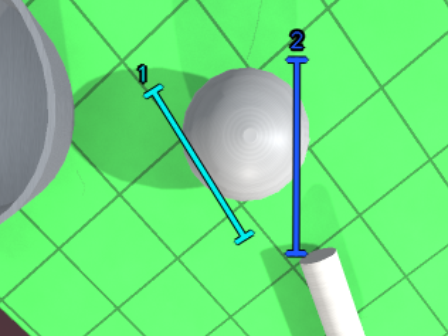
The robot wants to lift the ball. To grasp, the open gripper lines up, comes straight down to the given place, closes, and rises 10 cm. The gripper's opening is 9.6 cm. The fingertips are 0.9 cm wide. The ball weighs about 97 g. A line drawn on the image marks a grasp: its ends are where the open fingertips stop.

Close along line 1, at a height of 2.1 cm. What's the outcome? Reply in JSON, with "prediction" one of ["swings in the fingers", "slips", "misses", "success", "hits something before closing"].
{"prediction": "slips"}
